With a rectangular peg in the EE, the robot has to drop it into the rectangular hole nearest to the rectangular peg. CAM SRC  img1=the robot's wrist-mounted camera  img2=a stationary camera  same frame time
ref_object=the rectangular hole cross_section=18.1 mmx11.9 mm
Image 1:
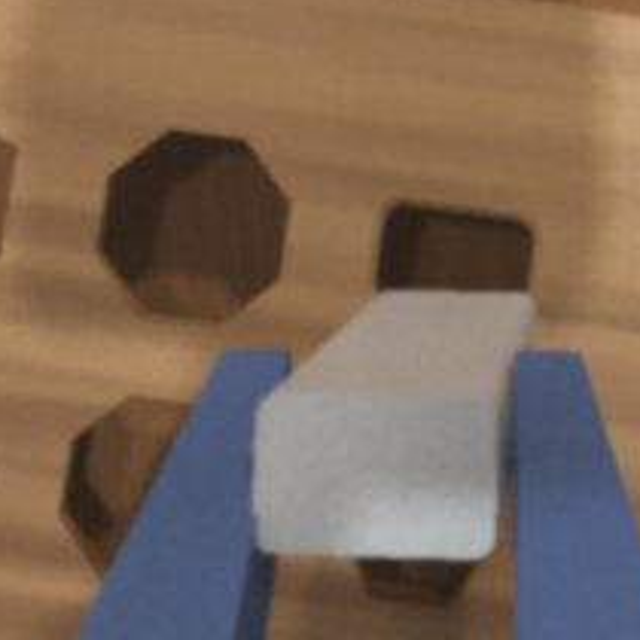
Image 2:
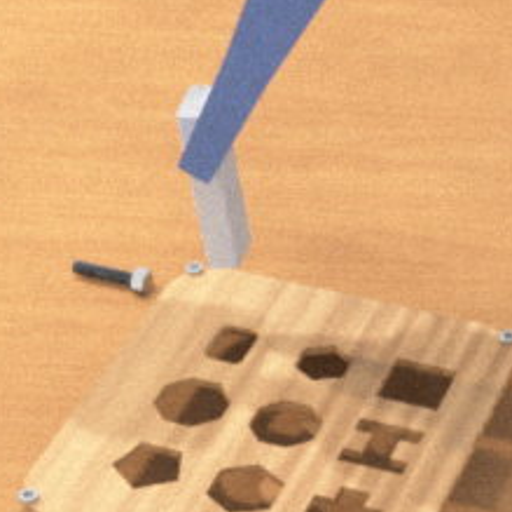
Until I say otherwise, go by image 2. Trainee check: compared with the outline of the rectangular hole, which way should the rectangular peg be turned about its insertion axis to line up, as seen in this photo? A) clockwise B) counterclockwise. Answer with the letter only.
A
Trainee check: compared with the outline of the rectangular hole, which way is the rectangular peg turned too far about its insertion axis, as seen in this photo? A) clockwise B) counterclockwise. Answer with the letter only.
B
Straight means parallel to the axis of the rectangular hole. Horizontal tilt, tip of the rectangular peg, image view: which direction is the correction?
Left
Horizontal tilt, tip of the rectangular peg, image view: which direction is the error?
Right
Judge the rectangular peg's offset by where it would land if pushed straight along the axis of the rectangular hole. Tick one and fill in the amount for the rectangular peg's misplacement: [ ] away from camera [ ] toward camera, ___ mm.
Away from camera, 1.4 mm
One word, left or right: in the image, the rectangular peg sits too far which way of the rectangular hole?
right
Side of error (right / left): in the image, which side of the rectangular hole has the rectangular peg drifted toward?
Right
